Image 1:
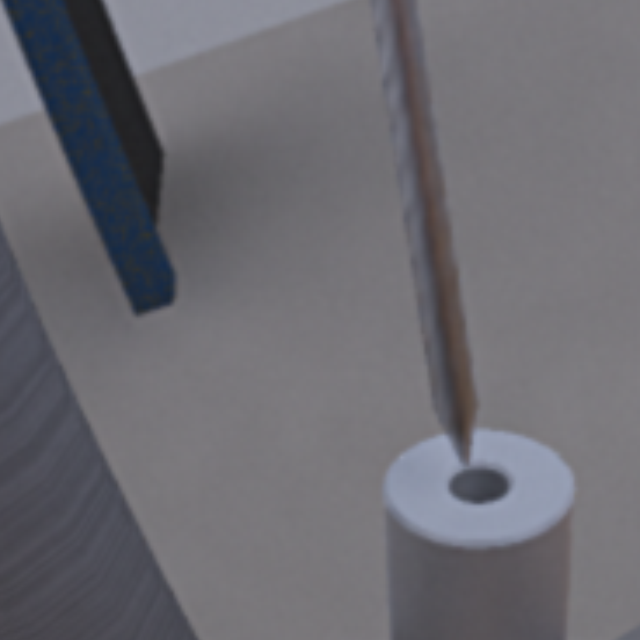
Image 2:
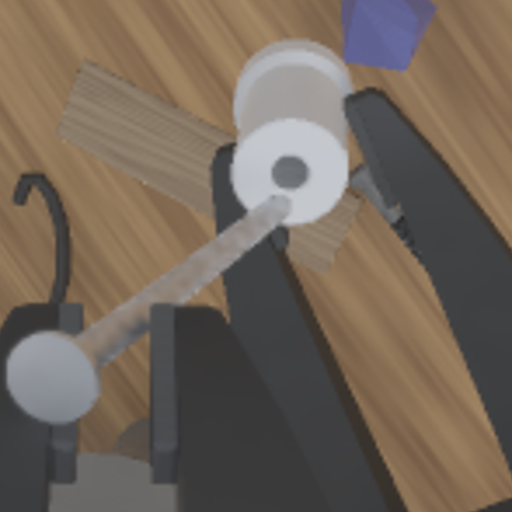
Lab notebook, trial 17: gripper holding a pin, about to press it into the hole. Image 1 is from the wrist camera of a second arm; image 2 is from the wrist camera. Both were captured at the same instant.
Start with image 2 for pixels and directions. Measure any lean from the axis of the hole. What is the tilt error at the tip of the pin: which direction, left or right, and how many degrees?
Right, 13°
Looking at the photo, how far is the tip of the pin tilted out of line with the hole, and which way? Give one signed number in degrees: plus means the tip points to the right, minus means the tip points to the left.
13°
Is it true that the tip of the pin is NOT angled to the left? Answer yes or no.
yes
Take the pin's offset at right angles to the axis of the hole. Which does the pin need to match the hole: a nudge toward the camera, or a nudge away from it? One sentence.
It needs a nudge toward the camera.
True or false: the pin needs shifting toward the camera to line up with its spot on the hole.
True
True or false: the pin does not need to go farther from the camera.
True
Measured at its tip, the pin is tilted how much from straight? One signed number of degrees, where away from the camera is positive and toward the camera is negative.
+10°
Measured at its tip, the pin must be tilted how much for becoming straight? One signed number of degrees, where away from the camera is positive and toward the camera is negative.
-10°
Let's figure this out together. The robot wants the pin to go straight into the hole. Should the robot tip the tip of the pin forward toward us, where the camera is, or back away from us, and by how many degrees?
Forward toward us, 10 degrees.
